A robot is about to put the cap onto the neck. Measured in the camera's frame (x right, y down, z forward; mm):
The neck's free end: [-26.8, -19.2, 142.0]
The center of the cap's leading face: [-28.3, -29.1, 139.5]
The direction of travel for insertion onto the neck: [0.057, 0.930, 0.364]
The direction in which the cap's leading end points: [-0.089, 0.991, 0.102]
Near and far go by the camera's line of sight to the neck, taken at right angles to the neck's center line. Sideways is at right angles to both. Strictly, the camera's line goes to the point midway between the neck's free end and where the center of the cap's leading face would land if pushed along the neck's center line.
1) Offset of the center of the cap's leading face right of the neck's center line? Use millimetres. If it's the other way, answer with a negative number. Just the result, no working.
-1
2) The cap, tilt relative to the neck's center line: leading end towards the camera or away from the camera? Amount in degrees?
towards, 14°
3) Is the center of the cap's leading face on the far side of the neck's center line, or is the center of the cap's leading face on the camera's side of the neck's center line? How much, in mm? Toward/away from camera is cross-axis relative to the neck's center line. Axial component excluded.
far side, 1 mm
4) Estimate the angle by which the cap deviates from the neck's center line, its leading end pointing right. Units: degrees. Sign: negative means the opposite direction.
-11
